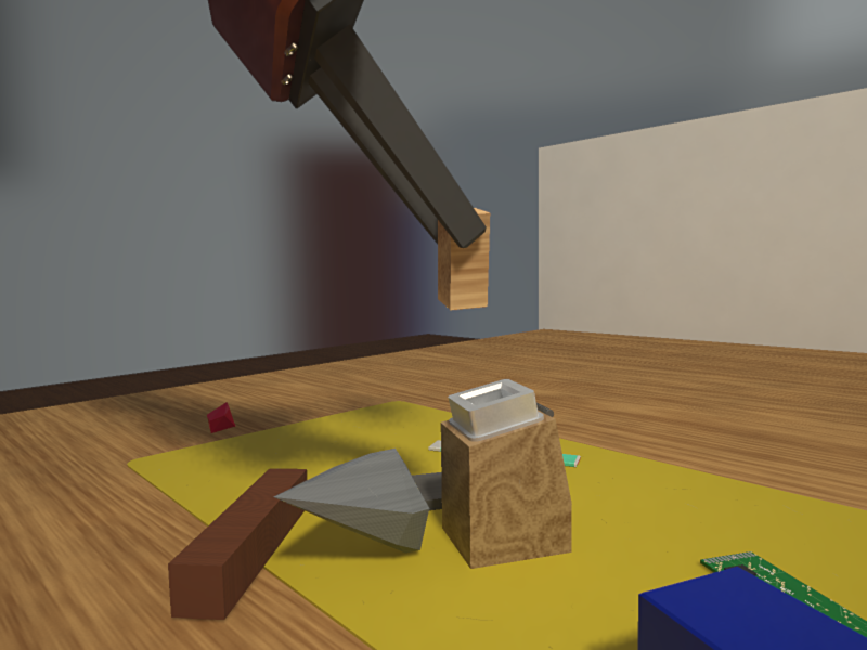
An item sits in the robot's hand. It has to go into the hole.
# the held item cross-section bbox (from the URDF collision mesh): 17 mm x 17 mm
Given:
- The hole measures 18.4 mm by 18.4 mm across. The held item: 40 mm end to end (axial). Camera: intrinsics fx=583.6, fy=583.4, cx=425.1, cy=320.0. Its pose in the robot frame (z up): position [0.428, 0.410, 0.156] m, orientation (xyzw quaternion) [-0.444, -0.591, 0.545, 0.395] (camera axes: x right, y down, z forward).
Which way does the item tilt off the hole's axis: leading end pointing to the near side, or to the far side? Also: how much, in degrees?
Far side, 9 deg
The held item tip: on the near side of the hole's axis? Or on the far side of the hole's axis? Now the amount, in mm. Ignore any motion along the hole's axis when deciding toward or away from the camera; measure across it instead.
Near side, 1 mm
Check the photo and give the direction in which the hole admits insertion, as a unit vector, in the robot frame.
[-0.11, 0.17, -0.98]
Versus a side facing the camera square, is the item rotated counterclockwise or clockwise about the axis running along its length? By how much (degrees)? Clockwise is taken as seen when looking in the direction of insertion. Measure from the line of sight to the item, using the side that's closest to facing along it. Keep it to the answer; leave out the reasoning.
Counterclockwise, 21 deg
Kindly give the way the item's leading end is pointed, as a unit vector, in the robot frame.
[-0.21, -0.08, -0.98]
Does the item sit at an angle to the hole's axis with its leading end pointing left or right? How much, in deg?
Left, 12 deg
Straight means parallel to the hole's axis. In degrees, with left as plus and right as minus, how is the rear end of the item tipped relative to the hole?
-12°
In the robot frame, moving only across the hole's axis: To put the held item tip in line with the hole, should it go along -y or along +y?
+y
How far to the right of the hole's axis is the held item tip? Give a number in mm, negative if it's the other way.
-4
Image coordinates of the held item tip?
(462, 303)
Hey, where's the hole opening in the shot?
(489, 393)
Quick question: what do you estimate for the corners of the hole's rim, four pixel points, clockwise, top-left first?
(464, 395), (499, 384), (515, 392), (478, 404)
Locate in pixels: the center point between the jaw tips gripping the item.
(464, 241)
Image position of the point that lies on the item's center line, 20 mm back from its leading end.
(462, 258)
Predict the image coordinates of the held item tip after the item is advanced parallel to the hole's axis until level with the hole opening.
(481, 396)
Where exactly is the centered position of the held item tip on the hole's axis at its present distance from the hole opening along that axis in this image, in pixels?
(469, 301)
